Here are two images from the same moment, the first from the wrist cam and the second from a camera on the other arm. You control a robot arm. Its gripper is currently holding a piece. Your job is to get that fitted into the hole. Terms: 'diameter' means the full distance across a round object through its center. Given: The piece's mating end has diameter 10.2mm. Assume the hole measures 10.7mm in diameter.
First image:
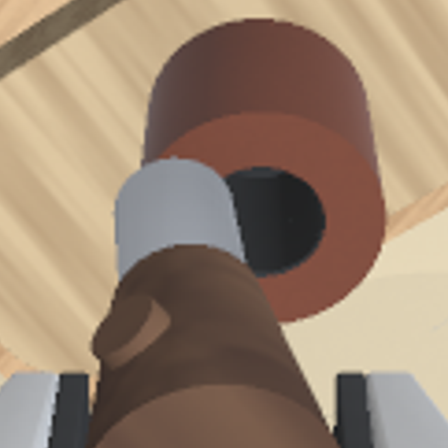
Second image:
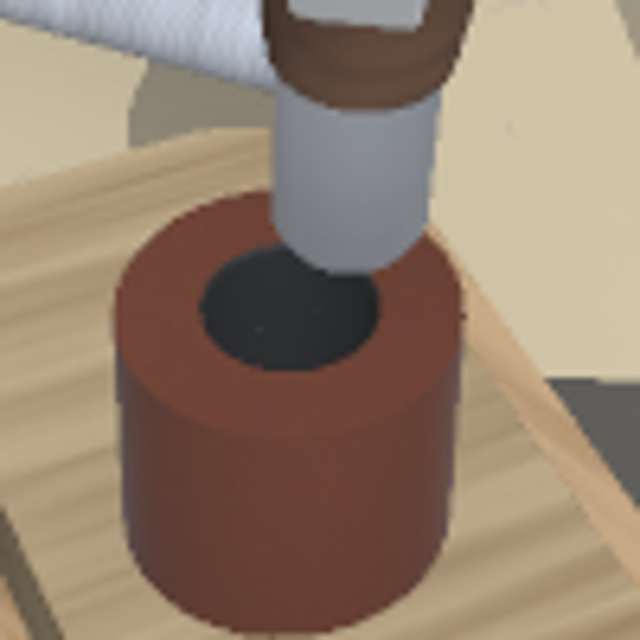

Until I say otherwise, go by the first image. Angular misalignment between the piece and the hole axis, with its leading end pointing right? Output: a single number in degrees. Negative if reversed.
-6.2
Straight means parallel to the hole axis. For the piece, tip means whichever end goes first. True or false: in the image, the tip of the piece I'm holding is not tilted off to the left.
False
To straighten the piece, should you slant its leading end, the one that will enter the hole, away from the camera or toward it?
toward
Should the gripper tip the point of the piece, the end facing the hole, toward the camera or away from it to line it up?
Toward the camera
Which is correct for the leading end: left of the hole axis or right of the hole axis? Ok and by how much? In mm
Left, 7.7 mm
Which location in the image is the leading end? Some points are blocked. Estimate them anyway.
(172, 204)
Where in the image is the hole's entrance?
(260, 222)
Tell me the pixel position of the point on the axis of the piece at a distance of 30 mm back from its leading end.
(203, 421)
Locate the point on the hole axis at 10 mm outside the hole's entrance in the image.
(262, 289)
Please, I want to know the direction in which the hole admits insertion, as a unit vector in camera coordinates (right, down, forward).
[0.00, -0.42, 0.91]
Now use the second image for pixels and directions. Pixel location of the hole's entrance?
(291, 305)
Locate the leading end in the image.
(349, 219)
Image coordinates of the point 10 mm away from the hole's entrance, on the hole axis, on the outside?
(292, 187)
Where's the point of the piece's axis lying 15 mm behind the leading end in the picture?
(361, 59)
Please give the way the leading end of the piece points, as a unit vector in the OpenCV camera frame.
[-0.13, 0.71, 0.69]
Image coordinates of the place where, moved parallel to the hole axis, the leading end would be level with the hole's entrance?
(348, 227)
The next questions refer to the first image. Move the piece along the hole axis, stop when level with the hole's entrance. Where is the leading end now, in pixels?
(172, 199)
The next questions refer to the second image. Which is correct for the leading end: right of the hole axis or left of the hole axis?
Right
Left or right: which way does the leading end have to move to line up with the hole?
Left
